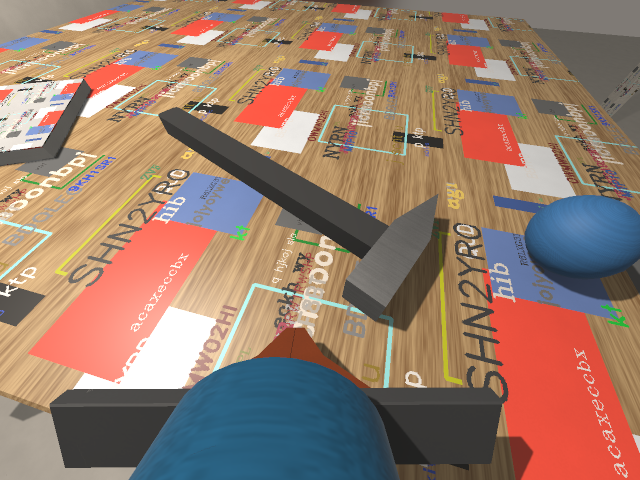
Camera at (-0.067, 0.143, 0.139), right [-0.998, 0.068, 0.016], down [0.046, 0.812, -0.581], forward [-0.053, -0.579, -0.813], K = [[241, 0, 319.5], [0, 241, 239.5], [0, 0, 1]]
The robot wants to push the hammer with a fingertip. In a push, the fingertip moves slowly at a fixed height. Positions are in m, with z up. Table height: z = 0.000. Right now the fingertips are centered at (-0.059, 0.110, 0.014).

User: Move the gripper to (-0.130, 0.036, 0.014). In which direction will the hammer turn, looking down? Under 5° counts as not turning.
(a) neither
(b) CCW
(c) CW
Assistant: b

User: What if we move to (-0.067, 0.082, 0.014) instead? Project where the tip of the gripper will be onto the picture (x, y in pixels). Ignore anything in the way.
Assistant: (310, 281)

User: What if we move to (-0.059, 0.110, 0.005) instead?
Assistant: (296, 336)

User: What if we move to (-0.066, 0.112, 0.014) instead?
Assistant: (310, 336)

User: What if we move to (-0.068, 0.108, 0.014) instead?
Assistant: (312, 327)
